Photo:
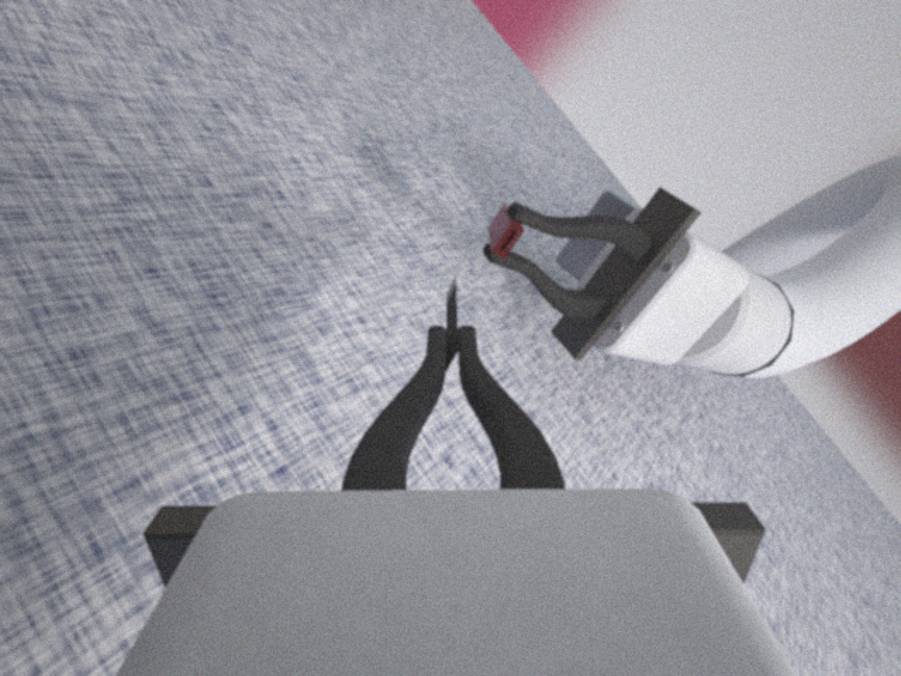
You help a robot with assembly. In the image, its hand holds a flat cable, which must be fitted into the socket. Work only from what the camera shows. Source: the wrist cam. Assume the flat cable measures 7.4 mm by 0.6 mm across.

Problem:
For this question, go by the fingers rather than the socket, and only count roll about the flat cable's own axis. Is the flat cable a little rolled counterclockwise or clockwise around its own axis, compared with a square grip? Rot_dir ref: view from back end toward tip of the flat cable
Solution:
clockwise
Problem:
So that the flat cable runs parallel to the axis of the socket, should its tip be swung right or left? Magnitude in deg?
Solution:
right, 2°
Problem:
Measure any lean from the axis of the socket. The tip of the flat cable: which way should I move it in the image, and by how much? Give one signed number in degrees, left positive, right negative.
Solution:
-2°
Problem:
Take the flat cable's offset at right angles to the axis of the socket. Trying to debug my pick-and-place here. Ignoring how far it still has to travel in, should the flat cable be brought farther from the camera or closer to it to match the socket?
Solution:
Closer
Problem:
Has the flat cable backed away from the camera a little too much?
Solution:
Yes
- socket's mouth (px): (507, 241)
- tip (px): (451, 284)
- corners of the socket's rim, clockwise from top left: (512, 230), (515, 232), (502, 251), (499, 249)
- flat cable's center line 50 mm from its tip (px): (451, 347)
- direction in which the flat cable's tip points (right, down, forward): [0.00, -0.45, 0.89]
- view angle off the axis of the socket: 16°
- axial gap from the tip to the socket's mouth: 0.4 mm
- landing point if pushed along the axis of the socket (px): (451, 284)
